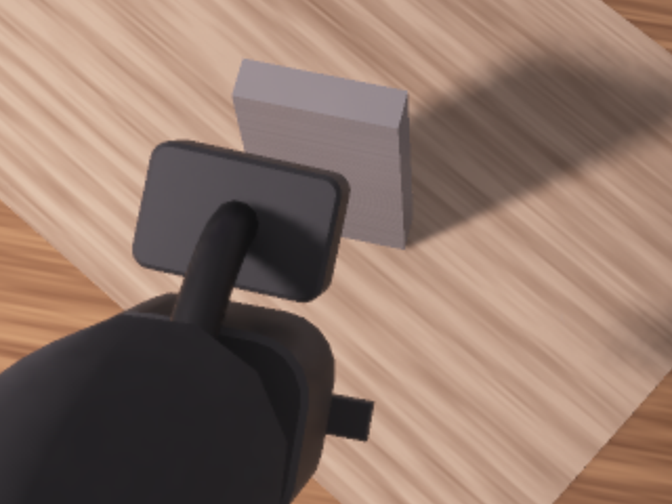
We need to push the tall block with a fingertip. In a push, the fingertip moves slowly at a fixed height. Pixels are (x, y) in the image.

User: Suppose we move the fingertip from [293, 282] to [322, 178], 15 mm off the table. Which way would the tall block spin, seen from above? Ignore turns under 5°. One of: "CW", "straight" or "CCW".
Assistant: CW
